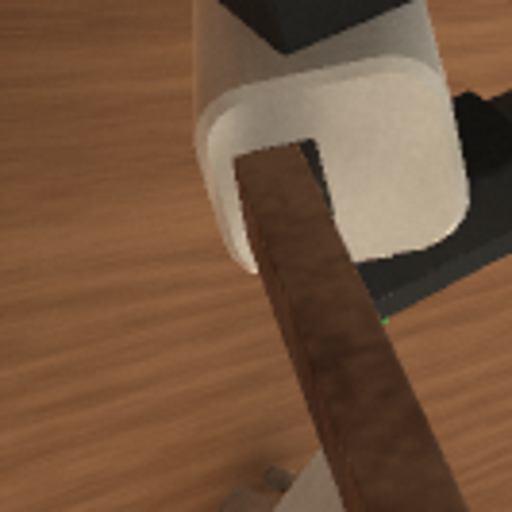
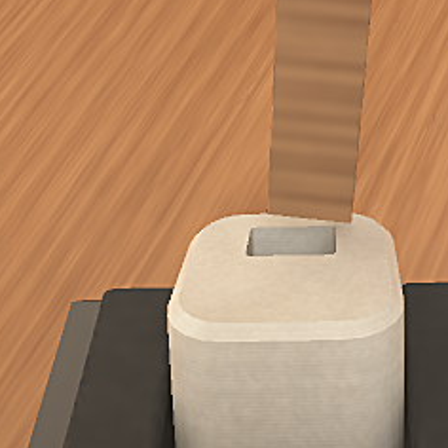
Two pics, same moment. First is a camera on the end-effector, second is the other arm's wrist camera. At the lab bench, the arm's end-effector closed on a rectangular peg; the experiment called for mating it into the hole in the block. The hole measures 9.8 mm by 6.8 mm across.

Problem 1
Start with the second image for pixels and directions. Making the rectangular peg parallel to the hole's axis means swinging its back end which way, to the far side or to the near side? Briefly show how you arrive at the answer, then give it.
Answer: If it were straight, the rectangular peg would be seen about 65° from end-on
It's seen about 56° from end-on
Its back end leans 65 - 56 = 9° to the near side, so its tip points to the far side
Answer: Far side

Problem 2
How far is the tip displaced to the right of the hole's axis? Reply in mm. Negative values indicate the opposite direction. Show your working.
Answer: Tip at (311, 202), hole at (291, 240)
Gap along the axis ≈ 3.8 mm
Pushed straight in, it lands at (312, 233)
Its miss has a component of 21.0 px right
Scale that way ≈ 8.85 px/mm
Offset = 21.0 / 8.85 = 2.4 mm
Answer: +2.4

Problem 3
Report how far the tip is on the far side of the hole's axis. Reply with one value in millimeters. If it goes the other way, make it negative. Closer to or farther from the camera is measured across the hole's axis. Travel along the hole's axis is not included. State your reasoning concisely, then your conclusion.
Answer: The second image: tip at (311, 202), hole at (291, 240)
The first image: tip at (272, 192), hole at (291, 186)
Let g be the gap along the axis, d the offset away from the second image's camera, and s the offset to the right in the second image
s ≈ 2.4 mm
In the second image it looks 4.0 mm out along the axis: 0.89 g + 0.46 d - 0.01 s = 4.0
In the first image it looks -1.8 mm across the axis (right is positive): -0.98 d - 0.19 s = -1.8
Solving: g = 3.8 mm, d = 1.4 mm
Answer: +1.4

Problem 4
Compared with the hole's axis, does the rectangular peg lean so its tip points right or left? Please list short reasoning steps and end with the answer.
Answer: Tip at (311, 202)
20 mm back along its center line: (323, 39)
If it were straight, that would be at (307, 29)
The difference has a component of 14.4 px right
At about 9.39 px/mm, that's 14.4 / 9.39 = 1.5 mm
Its back end leans asin(1.5 / 20) = 4° that way, so its tip points left
Answer: Left

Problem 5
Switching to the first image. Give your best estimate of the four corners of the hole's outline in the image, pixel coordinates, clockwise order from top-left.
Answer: (245, 152), (315, 137), (336, 218), (268, 233)

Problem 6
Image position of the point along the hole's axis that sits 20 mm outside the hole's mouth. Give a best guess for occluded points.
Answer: (302, 314)

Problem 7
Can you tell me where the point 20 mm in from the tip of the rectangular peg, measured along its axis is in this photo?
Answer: (316, 299)

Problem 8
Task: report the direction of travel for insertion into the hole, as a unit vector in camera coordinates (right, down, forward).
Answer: [-0.20, -0.49, 0.85]

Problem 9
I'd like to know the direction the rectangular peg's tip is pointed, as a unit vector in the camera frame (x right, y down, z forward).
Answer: [-0.35, -0.38, 0.86]

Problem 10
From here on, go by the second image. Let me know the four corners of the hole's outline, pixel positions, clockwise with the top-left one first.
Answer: (250, 227), (335, 225), (335, 254), (244, 256)

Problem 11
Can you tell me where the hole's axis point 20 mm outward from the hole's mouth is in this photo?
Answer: (286, 67)

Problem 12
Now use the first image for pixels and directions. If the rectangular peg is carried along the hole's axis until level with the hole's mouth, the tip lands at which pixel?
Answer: (271, 170)

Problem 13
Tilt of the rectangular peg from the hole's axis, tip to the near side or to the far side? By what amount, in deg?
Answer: 6° to the far side

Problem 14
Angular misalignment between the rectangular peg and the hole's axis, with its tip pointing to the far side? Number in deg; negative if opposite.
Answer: +6
